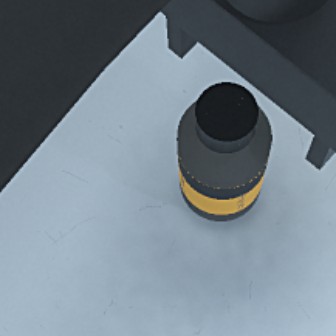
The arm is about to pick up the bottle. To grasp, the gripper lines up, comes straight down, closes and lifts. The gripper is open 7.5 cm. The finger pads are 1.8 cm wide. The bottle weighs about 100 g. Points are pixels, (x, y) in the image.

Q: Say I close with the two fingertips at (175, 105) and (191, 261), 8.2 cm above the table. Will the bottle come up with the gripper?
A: No
